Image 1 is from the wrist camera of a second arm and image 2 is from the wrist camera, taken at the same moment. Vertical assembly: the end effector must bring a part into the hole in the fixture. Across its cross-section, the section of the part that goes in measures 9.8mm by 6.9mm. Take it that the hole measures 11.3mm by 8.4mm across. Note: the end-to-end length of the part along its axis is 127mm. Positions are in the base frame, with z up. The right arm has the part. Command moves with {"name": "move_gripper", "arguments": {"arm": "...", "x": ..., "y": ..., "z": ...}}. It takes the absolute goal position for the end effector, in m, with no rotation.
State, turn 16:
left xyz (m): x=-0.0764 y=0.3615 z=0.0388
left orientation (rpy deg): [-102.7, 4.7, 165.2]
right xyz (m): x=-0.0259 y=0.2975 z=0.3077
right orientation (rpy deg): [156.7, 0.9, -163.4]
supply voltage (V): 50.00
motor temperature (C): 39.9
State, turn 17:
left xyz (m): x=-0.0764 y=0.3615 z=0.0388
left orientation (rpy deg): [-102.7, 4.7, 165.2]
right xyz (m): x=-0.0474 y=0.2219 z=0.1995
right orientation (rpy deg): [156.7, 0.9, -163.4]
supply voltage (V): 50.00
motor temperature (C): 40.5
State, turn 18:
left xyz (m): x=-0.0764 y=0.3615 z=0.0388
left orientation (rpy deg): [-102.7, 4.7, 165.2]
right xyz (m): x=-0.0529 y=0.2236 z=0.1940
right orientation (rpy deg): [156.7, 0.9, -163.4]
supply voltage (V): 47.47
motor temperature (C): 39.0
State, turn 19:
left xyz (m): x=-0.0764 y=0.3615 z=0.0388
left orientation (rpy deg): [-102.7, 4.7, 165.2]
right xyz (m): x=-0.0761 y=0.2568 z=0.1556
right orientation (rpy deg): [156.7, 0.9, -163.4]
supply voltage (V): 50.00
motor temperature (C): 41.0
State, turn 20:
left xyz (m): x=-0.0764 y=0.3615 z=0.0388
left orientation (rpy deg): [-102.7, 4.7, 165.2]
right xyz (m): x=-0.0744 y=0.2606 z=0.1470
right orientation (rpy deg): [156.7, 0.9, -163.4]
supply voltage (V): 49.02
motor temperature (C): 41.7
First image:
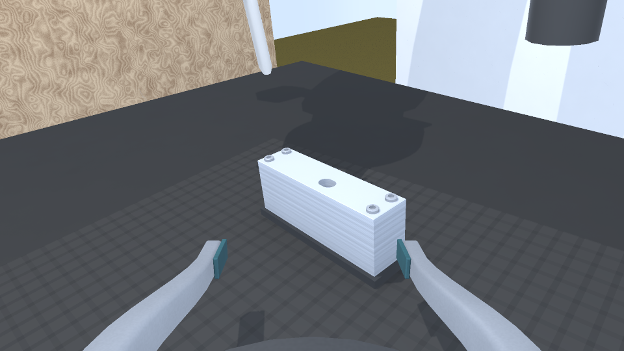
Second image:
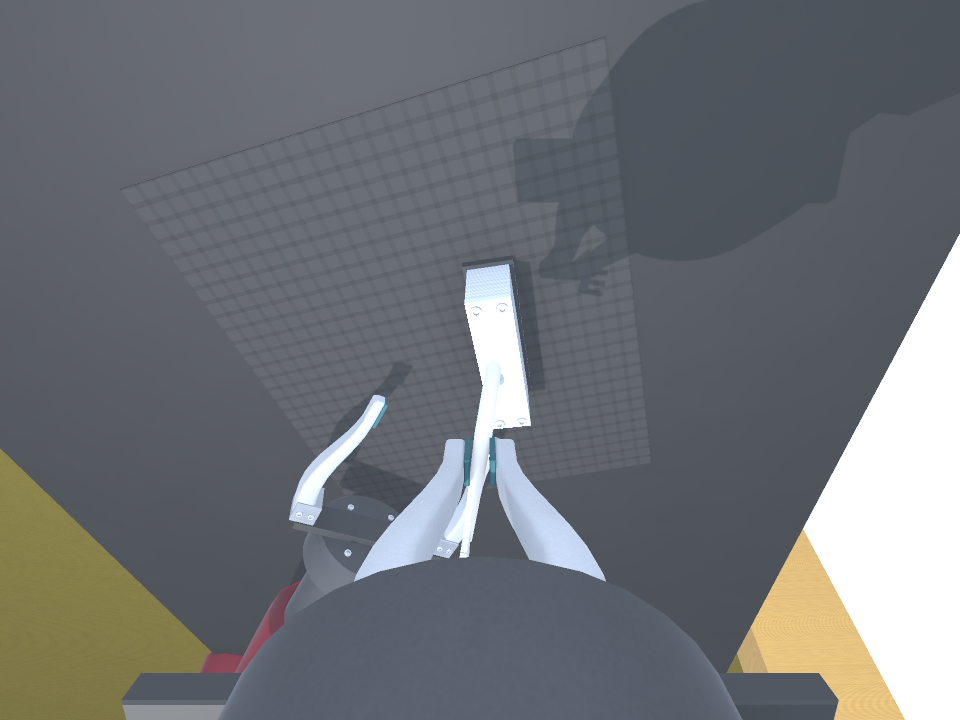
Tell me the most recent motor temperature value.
41.7 C
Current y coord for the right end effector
0.2606 m
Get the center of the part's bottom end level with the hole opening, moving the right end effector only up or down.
{"name": "move_gripper", "arguments": {"arm": "right", "x": -0.0744, "y": 0.2606, "z": 0.0929}}
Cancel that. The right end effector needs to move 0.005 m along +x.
{"name": "move_gripper", "arguments": {"arm": "right", "x": -0.0694, "y": 0.2606, "z": 0.1470}}
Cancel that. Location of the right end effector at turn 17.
x=-0.0474 y=0.2219 z=0.1995
